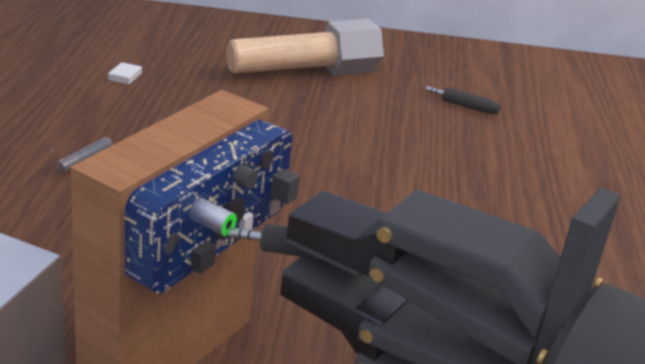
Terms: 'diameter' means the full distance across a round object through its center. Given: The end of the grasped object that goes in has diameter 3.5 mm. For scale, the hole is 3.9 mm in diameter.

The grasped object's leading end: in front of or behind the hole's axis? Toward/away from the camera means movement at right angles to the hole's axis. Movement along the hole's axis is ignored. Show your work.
Tip at (229, 232), hole at (228, 224)
Gap along the axis ≈ 0.5 mm
Pushed straight in, it lands at (228, 231)
Its miss has a component of 2.6 px away from the viewer
Scale that way ≈ 1.32 px/mm
Offset = 2.6 / 1.32 = 2.0 mm
So: behind
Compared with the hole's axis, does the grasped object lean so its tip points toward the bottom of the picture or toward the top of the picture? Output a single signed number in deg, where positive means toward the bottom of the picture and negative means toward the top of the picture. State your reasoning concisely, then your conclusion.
Tip at (229, 232)
10 mm back along its center line: (254, 235)
If it were straight, that would be at (251, 242)
The difference has a component of 7.9 px toward the top of the picture
At about 2.77 px/mm, that's 7.9 / 2.77 = 2.9 mm
Its tail end leans asin(2.9 / 10) = 17° that way, so its tip points toward the bottom of the picture
So: 17
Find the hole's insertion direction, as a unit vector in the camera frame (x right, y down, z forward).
[-0.75, -0.35, 0.56]
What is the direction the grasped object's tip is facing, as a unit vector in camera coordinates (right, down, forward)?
[-0.89, -0.10, 0.45]
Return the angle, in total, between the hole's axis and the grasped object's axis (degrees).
17°
